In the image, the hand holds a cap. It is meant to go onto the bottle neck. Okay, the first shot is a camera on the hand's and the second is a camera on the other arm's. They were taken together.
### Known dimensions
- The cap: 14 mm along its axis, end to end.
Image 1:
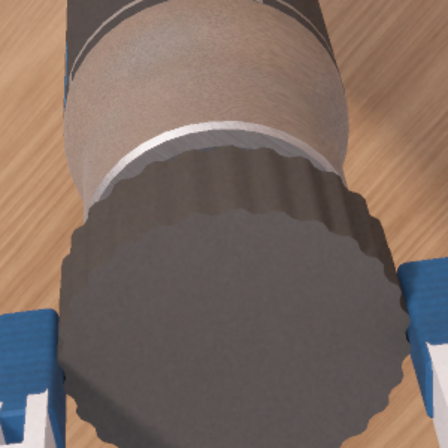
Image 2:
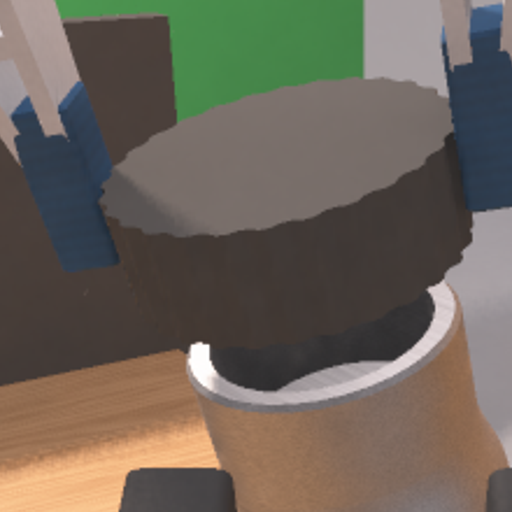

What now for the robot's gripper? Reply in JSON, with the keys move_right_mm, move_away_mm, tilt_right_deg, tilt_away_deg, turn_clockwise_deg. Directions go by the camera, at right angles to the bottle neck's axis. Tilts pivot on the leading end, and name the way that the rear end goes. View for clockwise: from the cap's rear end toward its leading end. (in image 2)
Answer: {"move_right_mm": -0.1, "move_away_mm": 0.1, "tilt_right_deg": 0, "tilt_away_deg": 0, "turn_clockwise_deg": 0}
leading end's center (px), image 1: [225, 287]
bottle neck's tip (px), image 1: [218, 242]
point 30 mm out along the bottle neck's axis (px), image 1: [236, 383]
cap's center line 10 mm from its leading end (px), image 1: [230, 334]
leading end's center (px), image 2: [303, 256]
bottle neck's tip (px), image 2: [320, 327]
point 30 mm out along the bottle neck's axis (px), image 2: [263, 103]
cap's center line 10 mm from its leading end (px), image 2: [284, 182]
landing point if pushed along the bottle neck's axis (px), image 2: [321, 327]
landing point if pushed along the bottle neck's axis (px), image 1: [219, 242]
